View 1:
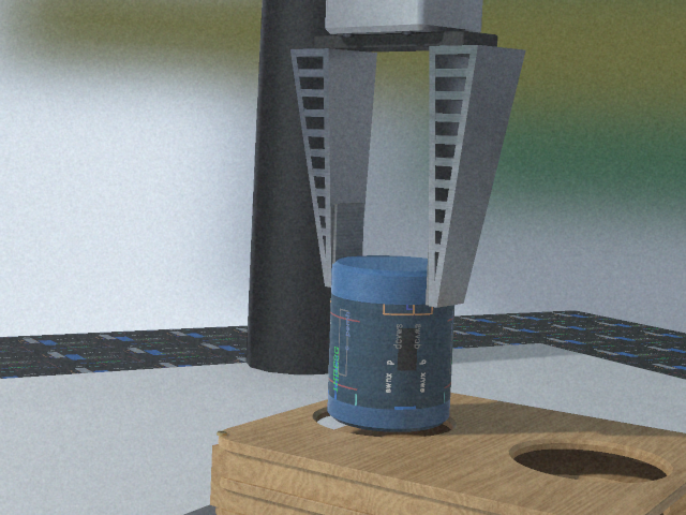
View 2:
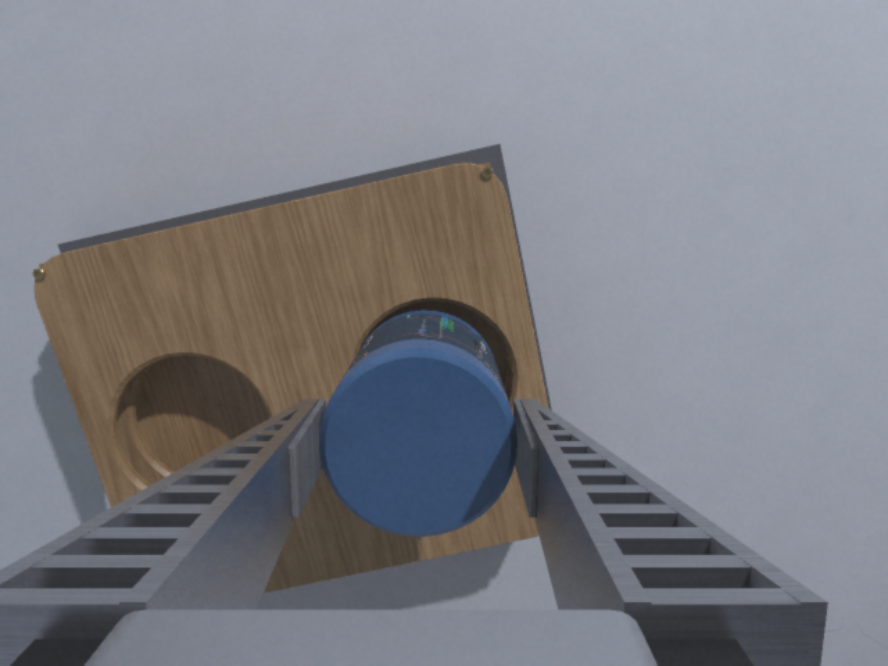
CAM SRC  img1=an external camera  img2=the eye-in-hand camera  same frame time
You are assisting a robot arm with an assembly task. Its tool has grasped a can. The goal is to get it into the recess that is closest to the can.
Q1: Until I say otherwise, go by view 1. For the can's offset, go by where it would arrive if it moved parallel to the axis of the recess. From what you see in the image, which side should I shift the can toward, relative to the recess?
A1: The left
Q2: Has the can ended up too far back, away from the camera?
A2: No
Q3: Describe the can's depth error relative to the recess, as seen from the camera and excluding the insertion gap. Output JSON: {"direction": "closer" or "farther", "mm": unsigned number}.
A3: {"direction": "closer", "mm": 2.7}
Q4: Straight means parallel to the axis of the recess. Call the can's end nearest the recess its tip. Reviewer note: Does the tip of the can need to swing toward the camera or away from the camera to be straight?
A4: The tip needs to swing 2.1° toward the camera.
